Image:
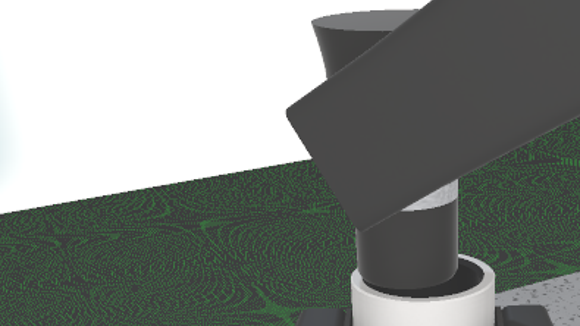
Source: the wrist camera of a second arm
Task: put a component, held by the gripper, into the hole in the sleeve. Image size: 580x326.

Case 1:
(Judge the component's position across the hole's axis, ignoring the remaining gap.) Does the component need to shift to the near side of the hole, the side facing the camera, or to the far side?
far
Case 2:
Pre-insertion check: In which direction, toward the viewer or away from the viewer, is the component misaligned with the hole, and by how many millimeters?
Toward the viewer, 2 mm
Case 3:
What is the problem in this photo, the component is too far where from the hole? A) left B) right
A
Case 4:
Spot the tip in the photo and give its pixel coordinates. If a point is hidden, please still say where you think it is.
(407, 270)
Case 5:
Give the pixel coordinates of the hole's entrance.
(422, 274)
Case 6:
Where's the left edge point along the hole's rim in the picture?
(366, 275)
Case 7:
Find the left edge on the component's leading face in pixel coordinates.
(360, 272)
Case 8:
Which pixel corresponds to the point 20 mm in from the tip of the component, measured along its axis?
(405, 173)
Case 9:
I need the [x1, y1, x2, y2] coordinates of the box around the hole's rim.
[366, 255, 479, 295]
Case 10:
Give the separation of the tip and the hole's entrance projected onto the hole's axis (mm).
2
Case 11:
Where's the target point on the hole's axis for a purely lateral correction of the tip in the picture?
(422, 267)
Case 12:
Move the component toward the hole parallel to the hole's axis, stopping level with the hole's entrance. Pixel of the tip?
(408, 277)
